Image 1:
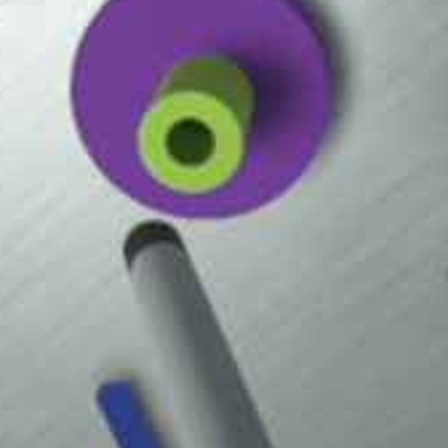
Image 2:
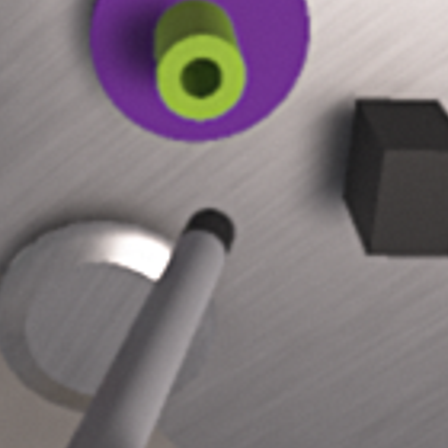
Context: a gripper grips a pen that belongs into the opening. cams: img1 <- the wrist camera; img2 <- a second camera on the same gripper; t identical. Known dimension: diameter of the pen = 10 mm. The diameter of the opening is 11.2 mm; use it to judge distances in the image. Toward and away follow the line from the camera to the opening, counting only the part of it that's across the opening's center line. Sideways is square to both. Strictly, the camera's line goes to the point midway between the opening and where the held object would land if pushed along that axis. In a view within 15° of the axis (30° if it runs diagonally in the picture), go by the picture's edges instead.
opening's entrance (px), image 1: (190, 142)
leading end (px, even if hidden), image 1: (152, 245)
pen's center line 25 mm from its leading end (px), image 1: (174, 305)
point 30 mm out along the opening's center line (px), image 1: (174, 184)
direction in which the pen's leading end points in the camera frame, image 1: [-0.22, -0.38, 0.90]
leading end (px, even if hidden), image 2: (211, 229)
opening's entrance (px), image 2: (201, 78)
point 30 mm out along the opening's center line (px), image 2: (208, 118)
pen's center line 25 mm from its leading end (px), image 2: (184, 284)
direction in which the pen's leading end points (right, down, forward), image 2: [0.31, -0.45, 0.84]
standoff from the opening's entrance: 78.9 mm
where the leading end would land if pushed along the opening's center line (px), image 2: (191, 97)
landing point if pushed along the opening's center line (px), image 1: (199, 118)

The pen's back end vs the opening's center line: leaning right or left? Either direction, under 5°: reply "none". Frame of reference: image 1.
right

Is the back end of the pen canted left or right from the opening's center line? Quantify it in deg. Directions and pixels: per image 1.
14.3° right

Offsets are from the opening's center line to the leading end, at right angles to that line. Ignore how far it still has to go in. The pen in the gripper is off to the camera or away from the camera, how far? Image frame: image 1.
To the camera, 5.8 mm.

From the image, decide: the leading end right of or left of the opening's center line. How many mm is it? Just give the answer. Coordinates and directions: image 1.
0.1 mm right

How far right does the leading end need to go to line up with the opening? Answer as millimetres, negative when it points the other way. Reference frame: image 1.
-0.1
